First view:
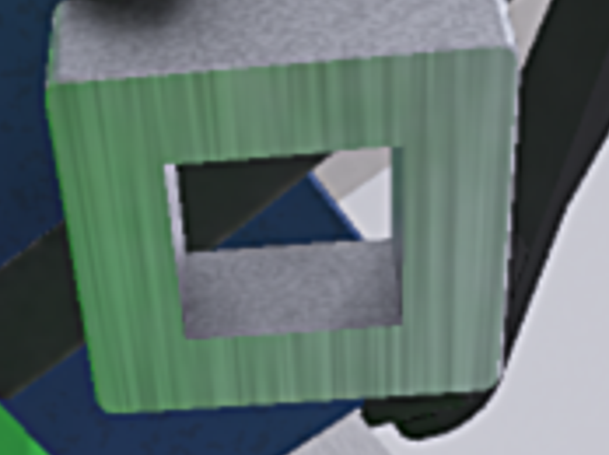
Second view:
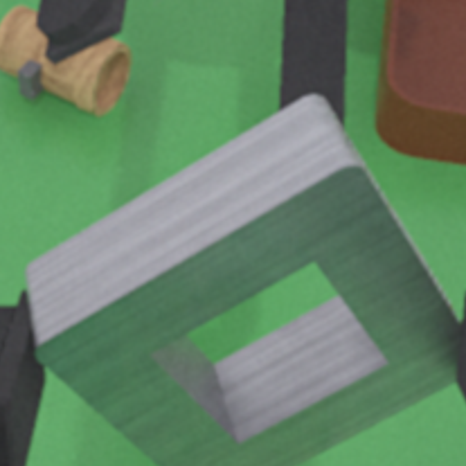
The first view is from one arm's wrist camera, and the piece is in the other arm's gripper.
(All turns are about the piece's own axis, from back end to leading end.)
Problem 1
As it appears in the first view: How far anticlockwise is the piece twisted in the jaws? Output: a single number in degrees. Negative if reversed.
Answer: -31

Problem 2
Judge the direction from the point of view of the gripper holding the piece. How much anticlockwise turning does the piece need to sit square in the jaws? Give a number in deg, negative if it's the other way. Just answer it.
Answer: -31

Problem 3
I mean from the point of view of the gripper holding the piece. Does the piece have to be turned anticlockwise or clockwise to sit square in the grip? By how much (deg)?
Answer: clockwise, 31°
